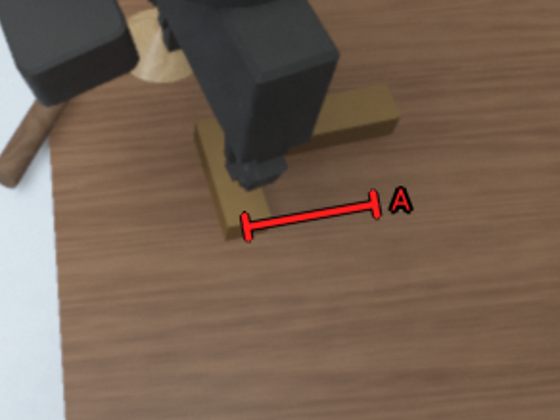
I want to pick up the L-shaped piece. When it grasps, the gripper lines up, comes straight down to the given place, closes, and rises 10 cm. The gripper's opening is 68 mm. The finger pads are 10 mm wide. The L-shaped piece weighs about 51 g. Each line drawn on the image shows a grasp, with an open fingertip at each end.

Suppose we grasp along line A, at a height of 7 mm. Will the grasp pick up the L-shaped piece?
No.
